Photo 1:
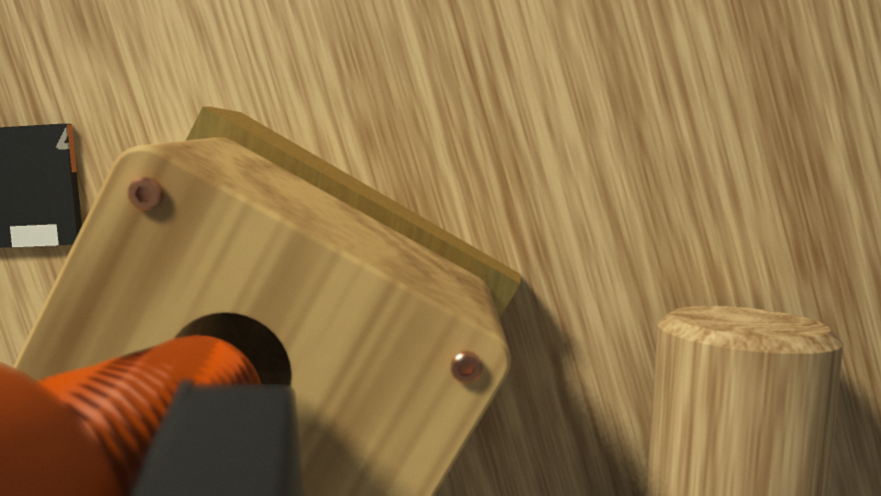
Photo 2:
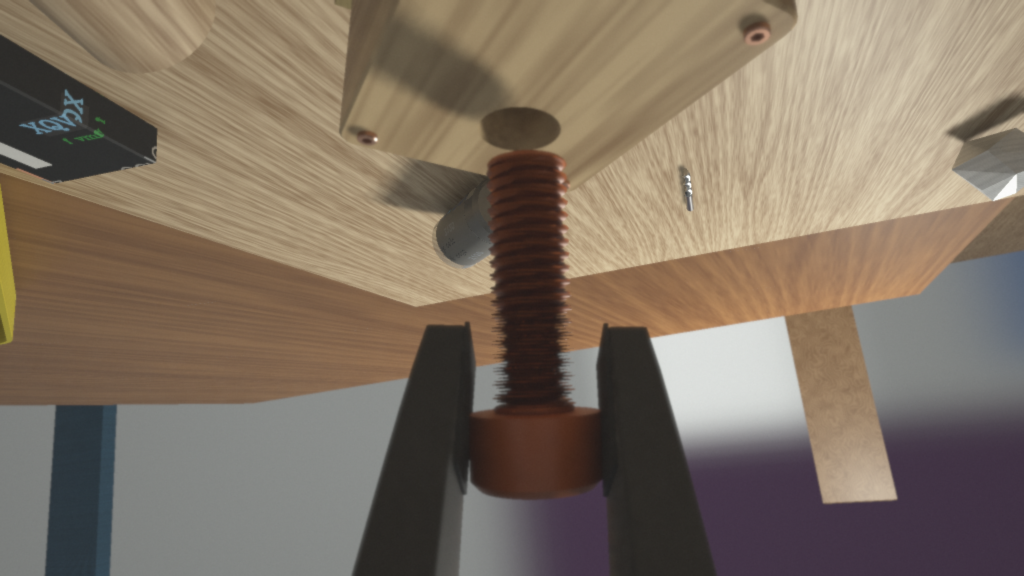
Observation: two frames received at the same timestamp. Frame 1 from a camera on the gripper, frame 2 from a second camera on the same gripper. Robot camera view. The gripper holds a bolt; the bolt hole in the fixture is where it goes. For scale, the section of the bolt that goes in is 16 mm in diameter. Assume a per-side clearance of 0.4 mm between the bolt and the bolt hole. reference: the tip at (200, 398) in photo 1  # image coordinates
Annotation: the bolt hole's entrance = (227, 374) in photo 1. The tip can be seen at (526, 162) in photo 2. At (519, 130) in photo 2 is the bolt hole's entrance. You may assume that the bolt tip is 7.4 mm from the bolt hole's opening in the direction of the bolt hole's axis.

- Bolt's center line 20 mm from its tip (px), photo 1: (130, 439)
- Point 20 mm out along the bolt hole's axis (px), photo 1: (177, 438)
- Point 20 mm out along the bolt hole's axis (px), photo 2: (519, 222)
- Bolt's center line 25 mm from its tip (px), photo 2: (530, 288)
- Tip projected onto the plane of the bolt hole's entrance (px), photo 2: (526, 128)
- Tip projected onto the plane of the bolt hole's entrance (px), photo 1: (217, 377)
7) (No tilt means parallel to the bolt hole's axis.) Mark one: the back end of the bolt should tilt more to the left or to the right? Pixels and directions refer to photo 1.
right
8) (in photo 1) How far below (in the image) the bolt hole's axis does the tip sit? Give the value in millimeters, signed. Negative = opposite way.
1
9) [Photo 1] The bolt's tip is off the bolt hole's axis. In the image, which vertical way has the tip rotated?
Down
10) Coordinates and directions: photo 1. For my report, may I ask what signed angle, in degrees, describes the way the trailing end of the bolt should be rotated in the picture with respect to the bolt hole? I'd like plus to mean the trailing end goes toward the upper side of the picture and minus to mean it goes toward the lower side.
-10.3°
